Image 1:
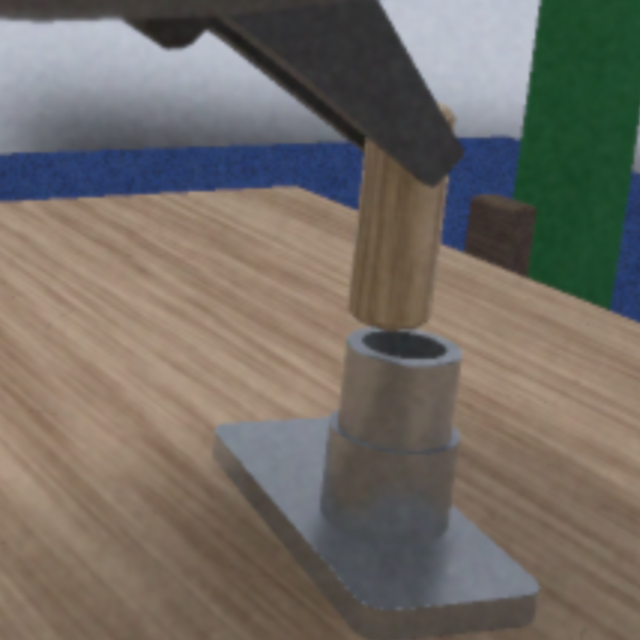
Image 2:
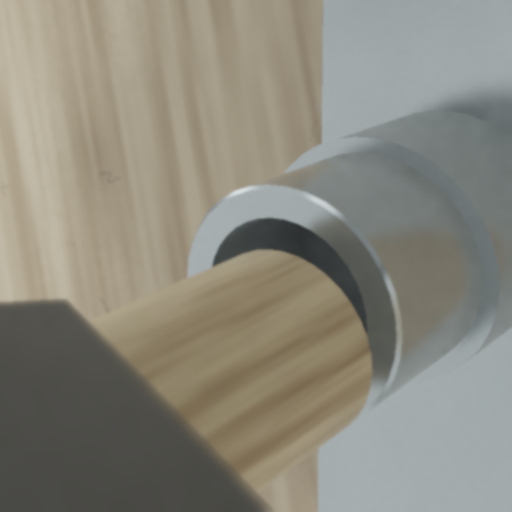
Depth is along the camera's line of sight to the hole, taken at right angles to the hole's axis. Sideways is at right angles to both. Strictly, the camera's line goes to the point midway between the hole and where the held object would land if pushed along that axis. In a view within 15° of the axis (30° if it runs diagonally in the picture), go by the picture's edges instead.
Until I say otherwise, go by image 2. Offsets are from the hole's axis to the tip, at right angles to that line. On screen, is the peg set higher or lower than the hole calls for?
lower
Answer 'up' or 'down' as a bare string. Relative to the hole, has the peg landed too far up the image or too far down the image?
down
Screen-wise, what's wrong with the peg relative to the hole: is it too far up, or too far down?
It's too far down on the screen.
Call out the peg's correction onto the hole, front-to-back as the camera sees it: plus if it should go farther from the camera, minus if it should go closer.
+3.8 mm
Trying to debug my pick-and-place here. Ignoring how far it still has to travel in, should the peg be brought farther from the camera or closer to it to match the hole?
Farther
